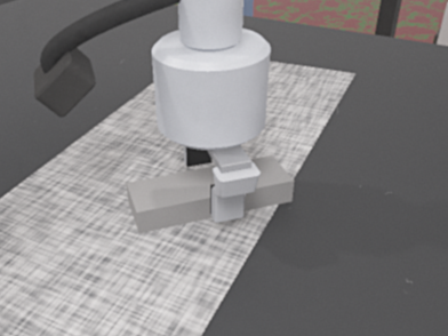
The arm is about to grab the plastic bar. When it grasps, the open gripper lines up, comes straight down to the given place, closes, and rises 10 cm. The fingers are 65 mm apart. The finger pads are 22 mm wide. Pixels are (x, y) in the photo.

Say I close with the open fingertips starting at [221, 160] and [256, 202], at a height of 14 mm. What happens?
It's held firmly, and lifts cleanly.
